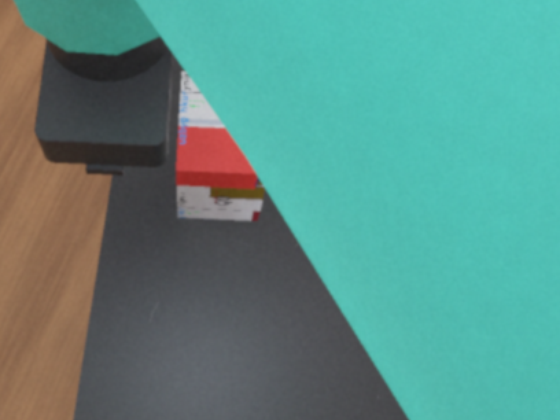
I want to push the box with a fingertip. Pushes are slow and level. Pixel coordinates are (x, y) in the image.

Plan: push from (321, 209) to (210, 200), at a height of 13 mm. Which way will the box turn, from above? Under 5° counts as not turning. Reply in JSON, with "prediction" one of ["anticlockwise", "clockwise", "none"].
{"prediction": "clockwise"}

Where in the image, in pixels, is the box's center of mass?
(221, 149)

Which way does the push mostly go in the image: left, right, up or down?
left
